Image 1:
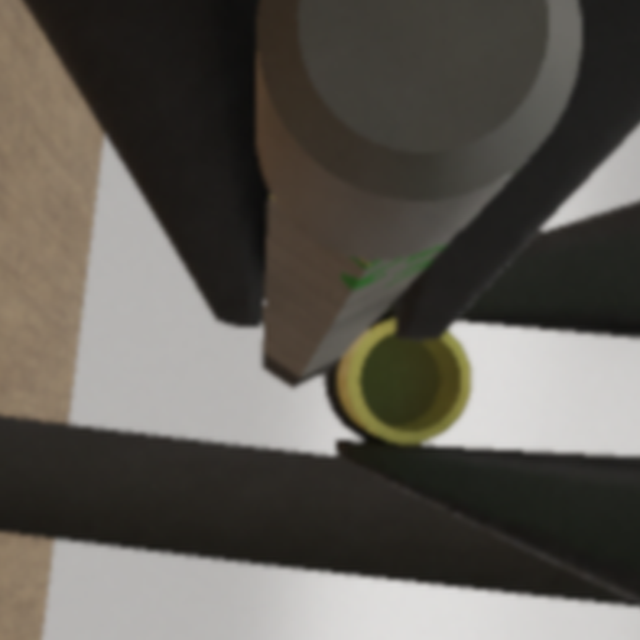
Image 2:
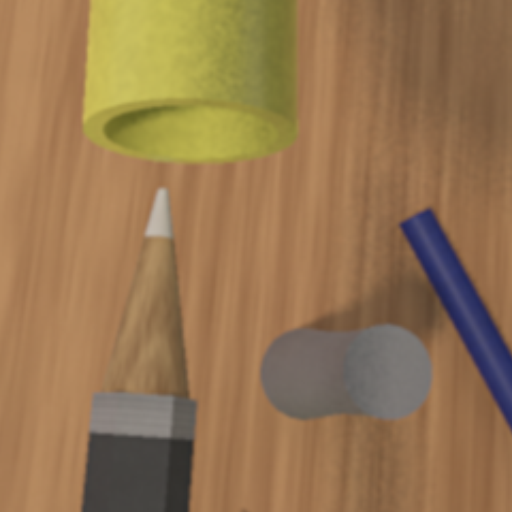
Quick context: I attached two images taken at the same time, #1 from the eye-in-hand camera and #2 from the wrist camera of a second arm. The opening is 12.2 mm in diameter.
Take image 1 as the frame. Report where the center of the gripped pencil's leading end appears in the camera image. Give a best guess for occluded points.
x=291, y=360
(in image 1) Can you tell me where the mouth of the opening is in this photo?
x=410, y=380
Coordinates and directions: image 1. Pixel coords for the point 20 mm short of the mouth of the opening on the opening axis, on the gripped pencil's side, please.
x=429, y=381
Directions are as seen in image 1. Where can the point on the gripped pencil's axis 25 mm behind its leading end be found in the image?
x=297, y=345
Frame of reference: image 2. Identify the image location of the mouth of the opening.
x=190, y=134
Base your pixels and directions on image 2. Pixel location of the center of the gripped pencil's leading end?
x=163, y=189
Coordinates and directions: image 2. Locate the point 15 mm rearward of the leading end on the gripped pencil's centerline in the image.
x=147, y=374
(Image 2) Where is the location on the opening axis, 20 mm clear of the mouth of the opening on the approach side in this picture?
x=181, y=434
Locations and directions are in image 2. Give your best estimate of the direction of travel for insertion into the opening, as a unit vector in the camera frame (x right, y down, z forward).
[0.02, -0.96, 0.29]
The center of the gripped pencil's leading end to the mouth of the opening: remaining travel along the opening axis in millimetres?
0.4 mm
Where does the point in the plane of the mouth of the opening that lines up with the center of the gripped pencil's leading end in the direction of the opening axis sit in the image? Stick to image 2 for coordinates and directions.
x=163, y=184
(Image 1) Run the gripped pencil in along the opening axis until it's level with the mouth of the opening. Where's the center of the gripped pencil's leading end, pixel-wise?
x=291, y=360
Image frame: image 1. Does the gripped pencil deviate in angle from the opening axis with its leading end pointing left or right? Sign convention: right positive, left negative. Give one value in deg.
0
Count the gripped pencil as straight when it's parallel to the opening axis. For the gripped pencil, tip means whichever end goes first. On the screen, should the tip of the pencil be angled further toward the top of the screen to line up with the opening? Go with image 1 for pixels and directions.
Yes
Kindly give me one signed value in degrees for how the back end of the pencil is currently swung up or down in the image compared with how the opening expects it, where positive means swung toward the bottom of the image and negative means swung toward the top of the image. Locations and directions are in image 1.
-3°
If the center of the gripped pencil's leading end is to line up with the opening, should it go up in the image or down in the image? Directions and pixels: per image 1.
down
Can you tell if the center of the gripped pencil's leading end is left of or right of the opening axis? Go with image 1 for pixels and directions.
left
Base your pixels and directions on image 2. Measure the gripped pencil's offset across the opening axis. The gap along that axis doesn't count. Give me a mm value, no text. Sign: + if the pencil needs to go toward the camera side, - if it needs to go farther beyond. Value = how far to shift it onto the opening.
14.1
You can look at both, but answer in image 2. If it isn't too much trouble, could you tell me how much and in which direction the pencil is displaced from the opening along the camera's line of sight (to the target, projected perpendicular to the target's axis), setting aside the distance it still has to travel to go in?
14.1 mm away from the camera
